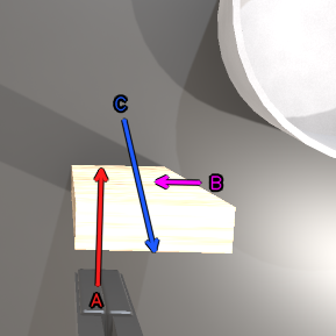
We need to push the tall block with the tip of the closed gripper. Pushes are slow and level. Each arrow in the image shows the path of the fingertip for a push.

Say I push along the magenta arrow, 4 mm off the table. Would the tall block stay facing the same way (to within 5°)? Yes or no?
Yes
